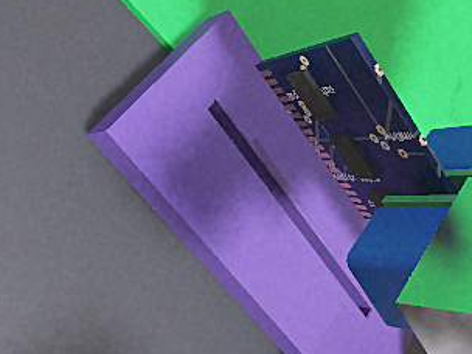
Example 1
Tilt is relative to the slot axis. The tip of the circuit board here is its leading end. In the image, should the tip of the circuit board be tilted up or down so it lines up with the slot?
down
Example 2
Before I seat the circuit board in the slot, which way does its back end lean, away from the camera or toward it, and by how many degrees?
Toward the camera, by 14 degrees.
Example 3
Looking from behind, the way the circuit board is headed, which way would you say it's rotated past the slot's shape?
Clockwise.
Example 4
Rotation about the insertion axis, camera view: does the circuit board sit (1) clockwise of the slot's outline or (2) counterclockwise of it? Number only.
1
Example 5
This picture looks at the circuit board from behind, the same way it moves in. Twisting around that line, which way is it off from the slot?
Clockwise.
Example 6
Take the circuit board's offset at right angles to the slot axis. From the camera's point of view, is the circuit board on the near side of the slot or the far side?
The near side.
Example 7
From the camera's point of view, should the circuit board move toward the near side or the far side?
Toward the far side.
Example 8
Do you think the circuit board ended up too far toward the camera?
Yes
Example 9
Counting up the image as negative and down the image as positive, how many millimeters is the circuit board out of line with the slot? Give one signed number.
-4.1 mm
